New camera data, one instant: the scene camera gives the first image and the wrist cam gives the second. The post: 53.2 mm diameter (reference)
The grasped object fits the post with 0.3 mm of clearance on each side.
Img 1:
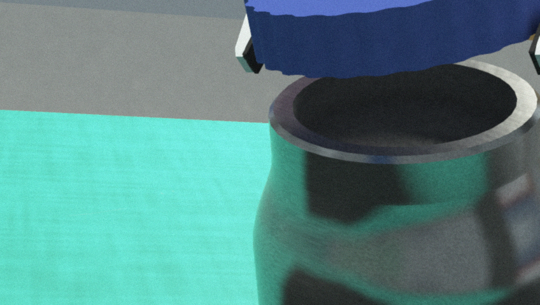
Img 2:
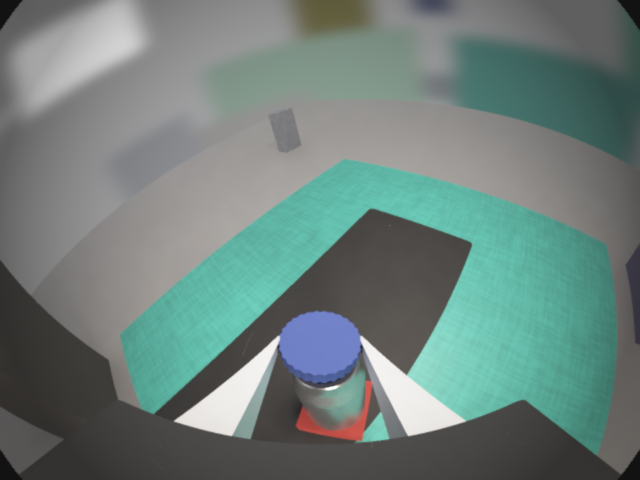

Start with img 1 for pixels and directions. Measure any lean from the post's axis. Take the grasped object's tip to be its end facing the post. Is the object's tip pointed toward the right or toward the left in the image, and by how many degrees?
Toward the right, 7°

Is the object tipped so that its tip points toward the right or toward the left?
Its tip points toward the right.

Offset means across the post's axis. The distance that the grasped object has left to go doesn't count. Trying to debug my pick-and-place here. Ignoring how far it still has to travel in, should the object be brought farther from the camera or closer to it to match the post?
Farther

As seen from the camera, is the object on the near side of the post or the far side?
near

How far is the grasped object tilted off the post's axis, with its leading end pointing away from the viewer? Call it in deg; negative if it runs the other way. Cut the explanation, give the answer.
-4

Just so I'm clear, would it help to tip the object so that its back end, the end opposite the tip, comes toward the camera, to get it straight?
Yes
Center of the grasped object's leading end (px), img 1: (407, 26)
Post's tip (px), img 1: (403, 100)
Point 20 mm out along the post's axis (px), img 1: (400, 2)
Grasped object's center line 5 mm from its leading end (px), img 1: (403, 0)
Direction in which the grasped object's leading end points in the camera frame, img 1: [0.19, 0.92, 0.34]
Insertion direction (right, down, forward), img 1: [0.08, 0.90, 0.42]
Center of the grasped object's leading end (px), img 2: (320, 348)
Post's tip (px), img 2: (324, 360)
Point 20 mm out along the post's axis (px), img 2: (321, 345)
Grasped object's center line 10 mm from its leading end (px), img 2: (320, 340)
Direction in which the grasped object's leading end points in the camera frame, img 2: [0.00, 0.88, 0.47]
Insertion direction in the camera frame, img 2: [0.14, 0.87, 0.47]
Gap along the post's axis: 15.6 mm
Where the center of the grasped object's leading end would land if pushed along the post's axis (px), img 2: (322, 359)
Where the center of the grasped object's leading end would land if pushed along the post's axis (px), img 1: (409, 102)
